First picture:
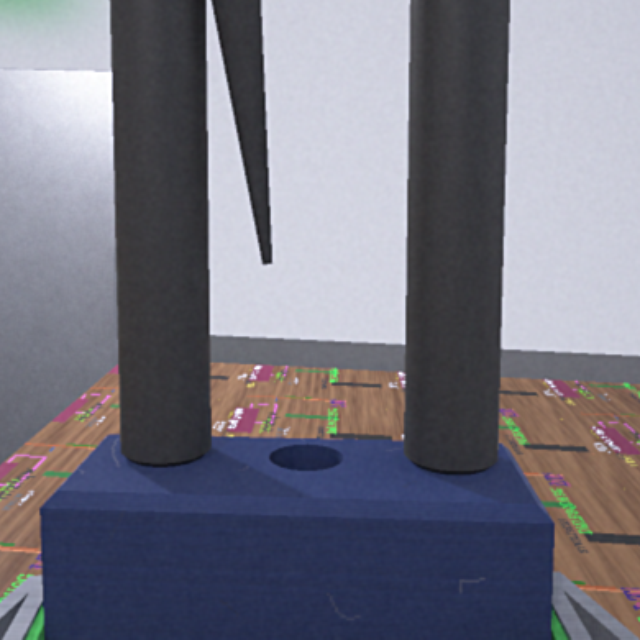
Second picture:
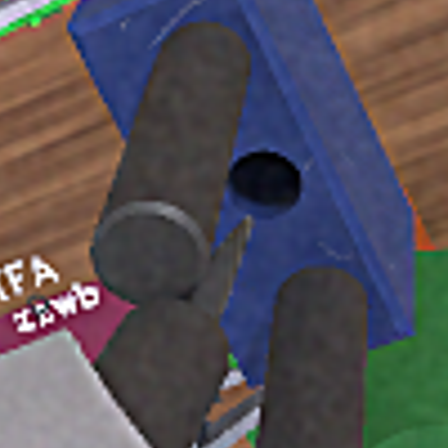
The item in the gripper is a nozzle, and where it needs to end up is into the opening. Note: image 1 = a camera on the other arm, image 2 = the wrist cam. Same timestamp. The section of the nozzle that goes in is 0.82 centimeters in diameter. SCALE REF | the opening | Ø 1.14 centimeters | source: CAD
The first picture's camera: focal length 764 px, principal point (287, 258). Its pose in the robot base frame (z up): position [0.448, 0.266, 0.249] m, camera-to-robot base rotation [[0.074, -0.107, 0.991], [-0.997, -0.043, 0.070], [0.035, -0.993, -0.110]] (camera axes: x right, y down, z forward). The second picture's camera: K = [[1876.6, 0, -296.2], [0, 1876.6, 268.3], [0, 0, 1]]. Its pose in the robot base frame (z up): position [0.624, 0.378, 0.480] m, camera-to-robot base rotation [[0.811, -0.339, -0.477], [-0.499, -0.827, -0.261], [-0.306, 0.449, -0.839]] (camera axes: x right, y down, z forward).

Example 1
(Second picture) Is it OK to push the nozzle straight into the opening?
No. Tilt the nozzle's back end 7 degrees to the right and 2 degrees away from the viewer, pivoting on its leading end. Move the nozzle 1 mm to the right and 6 mm away from the viewer. Then guide it straight in.

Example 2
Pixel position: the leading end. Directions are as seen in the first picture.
(267, 263)

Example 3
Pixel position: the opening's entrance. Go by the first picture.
(306, 457)

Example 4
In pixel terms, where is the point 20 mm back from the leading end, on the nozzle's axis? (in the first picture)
(251, 131)

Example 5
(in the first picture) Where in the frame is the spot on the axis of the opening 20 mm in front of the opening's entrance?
(306, 327)

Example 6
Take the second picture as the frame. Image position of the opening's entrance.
(263, 185)

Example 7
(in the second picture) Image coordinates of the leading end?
(248, 221)

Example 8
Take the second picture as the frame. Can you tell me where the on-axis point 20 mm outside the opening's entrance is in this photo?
(254, 237)

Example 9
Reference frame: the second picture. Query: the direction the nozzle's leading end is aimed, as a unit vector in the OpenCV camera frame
[0.44, -0.35, 0.83]

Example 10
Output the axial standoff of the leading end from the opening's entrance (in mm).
29

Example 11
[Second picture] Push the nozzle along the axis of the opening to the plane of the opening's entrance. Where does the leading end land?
(261, 145)

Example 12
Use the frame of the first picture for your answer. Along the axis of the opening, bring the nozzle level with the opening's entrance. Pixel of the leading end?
(268, 450)
